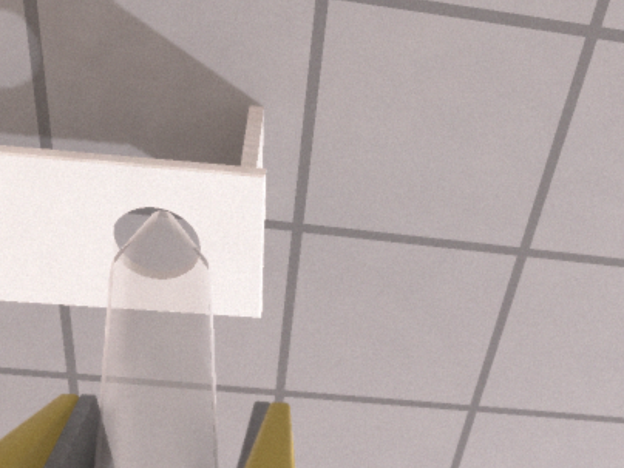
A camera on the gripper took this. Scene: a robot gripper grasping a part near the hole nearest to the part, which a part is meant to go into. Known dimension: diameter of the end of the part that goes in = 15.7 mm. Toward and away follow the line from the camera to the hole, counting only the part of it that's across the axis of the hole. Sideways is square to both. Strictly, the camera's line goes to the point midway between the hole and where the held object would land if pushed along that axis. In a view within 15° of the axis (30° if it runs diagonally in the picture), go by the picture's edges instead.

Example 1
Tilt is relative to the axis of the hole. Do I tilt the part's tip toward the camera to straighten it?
No.

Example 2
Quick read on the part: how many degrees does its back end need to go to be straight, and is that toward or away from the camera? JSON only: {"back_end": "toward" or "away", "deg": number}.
{"back_end": "toward", "deg": 2}

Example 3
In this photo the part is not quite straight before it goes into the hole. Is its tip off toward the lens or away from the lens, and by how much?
Toward the lens, 2°

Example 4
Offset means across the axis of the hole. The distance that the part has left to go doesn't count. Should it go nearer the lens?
No

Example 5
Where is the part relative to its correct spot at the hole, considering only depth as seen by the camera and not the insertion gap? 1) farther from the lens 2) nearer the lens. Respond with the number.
2

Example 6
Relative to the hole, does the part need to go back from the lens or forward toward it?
Back from the lens, 13 mm.

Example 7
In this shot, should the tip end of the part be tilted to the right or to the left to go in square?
It should be tilted to the right.
